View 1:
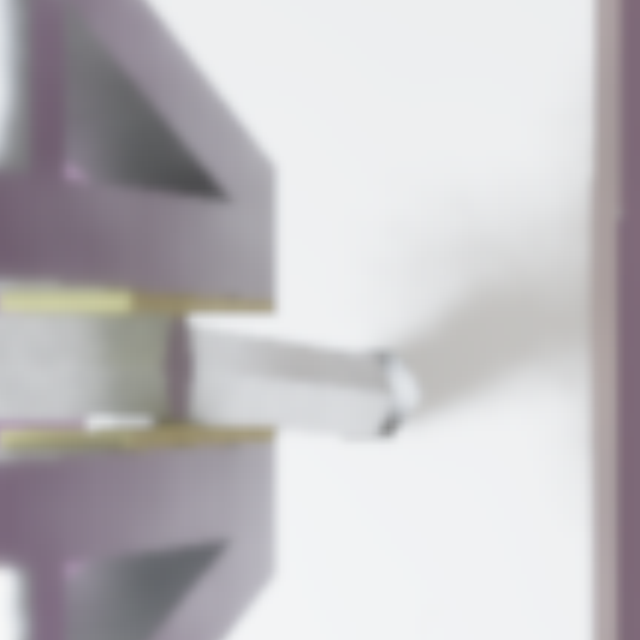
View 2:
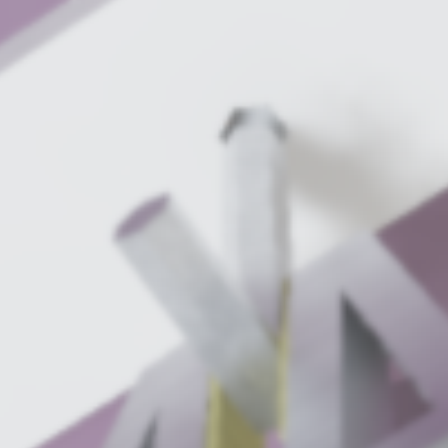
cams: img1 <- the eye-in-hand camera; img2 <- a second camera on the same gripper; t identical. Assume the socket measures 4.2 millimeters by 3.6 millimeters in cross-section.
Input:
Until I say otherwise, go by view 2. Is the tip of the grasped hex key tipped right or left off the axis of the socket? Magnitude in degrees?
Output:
left, 1 degree
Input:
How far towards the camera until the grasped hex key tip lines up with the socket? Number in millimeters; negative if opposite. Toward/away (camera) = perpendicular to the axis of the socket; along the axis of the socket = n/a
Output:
0
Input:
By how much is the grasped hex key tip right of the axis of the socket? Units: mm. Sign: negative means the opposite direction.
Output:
0
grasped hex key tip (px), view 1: (352, 395)
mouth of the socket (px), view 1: (368, 394)
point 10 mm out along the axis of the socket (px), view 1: (303, 394)
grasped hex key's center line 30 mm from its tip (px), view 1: (123, 367)
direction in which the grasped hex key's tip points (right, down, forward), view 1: [0.14, 0.04, 0.99]
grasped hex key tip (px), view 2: (253, 152)
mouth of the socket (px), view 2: (254, 135)
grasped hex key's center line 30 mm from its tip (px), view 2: (263, 379)
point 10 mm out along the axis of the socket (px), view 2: (252, 203)
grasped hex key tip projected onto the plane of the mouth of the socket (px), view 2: (253, 135)
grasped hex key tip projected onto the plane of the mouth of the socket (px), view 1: (367, 395)
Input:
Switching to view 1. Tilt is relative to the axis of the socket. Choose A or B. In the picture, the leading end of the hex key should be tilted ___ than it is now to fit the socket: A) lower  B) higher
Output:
B
